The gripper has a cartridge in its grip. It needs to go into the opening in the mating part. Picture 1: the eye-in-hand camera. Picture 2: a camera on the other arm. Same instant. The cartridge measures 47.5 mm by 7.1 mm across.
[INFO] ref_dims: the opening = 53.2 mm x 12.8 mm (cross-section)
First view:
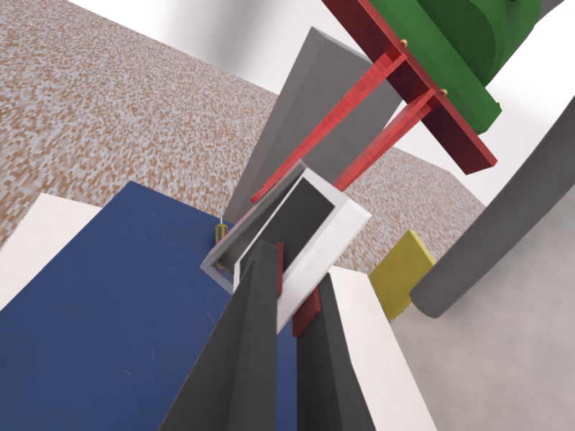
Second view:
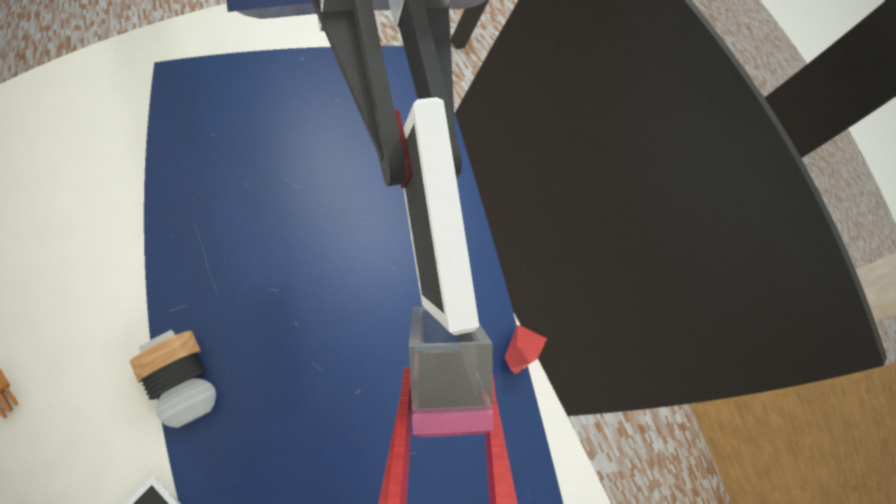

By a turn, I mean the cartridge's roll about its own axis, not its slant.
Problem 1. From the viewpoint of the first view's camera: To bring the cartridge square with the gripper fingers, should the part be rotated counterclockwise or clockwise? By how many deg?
counterclockwise, 8°
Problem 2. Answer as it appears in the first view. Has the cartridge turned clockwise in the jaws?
yes
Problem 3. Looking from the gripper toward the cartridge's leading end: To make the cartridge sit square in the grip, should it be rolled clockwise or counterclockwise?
counterclockwise
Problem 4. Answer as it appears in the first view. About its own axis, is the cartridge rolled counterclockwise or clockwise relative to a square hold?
clockwise
